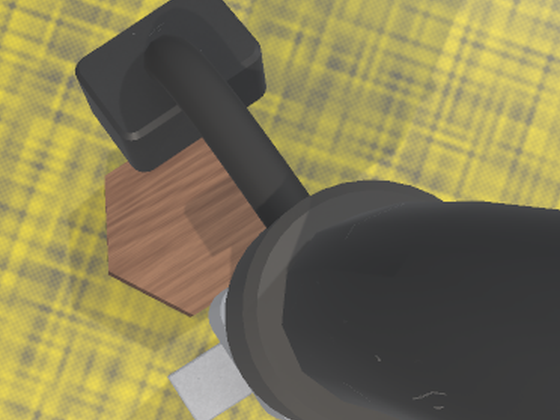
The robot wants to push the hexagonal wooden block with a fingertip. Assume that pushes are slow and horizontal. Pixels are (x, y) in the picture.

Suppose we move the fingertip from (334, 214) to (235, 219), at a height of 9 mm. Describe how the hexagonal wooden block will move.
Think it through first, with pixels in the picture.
In the picture, it goes mostly left.
The center of mass is at (187, 222).
The push's line passes through the center of mass.
Pushing left, through the center of mass, slides it with almost no turn.
Answer: It slides along with almost no turn.
